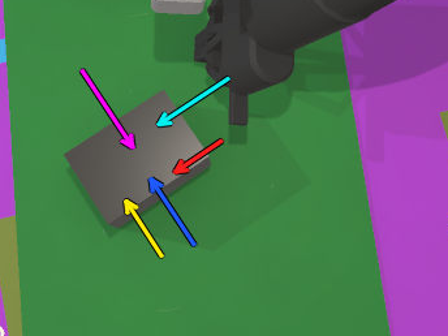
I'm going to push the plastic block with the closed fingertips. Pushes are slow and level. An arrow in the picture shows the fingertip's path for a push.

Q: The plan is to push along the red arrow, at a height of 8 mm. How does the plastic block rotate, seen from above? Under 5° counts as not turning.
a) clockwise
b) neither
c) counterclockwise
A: a
